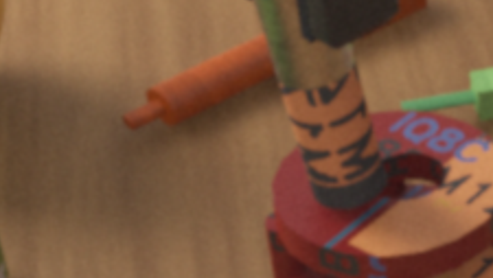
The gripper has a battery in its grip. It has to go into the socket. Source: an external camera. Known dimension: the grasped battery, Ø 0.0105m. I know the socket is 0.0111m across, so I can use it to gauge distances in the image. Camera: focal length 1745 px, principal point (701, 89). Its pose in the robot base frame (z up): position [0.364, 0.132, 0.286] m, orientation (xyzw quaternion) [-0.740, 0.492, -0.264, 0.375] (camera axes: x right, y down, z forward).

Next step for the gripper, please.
Tilt the battery's rear end 7 deg to the right, pivoting on its bottom. Move the battery 8 mm to the right and 2 mm away from the viewer. Then push it straight in.
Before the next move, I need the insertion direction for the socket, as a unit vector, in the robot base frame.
[0.00, 0.00, -1.00]
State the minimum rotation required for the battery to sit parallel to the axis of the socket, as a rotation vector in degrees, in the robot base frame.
[6, 4, 0]
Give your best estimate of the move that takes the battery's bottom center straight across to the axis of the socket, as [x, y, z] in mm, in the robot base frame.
[6.6, -5.2, 0.0]
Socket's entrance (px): (407, 175)
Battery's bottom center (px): (350, 187)
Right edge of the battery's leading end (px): (385, 179)
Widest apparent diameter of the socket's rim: 78 px
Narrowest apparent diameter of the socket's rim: 47 px
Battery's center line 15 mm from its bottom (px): (326, 103)
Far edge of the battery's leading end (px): (348, 165)
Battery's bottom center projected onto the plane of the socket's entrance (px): (351, 193)
